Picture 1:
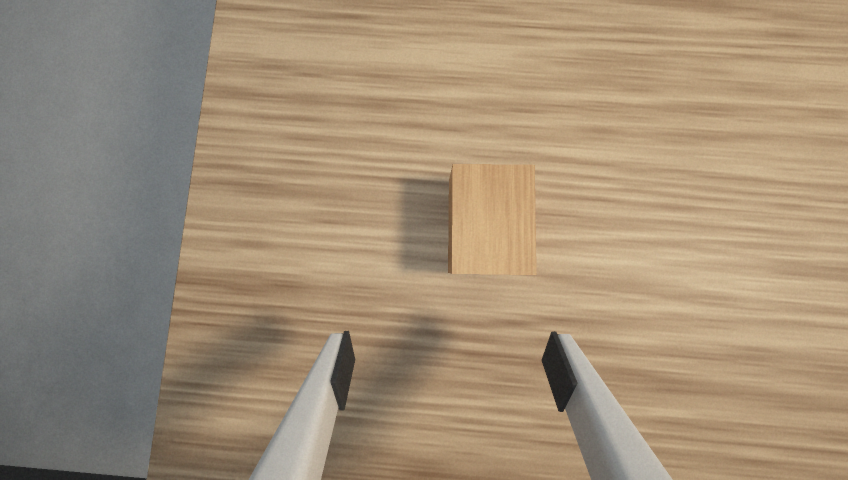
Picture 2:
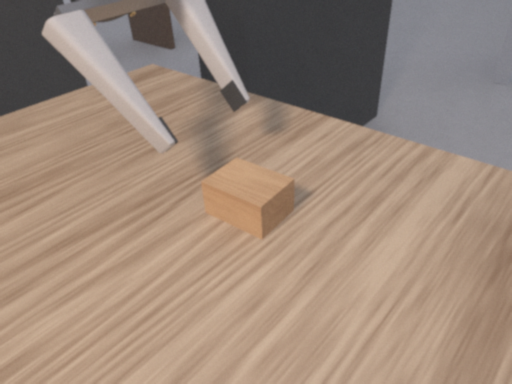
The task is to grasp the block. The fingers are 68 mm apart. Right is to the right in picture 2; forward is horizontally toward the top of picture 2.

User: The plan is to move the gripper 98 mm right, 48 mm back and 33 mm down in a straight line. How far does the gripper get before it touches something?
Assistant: About 39 mm
